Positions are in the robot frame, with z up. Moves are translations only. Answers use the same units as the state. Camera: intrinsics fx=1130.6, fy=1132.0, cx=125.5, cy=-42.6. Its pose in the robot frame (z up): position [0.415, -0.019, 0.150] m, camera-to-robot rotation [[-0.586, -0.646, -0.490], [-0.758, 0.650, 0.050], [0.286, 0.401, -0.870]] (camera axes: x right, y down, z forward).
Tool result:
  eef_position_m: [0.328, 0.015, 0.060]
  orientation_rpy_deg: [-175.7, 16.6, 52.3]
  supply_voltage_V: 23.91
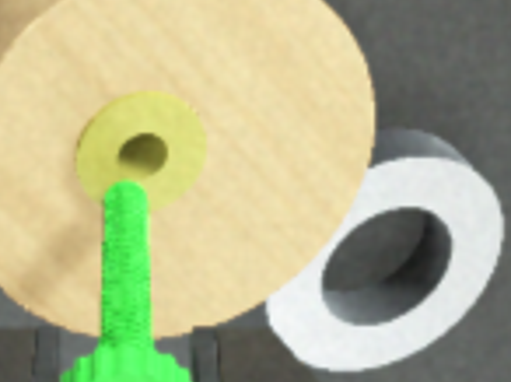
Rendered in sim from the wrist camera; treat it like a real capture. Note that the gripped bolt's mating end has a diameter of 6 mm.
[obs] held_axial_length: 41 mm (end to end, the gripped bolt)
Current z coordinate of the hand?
0.060 m
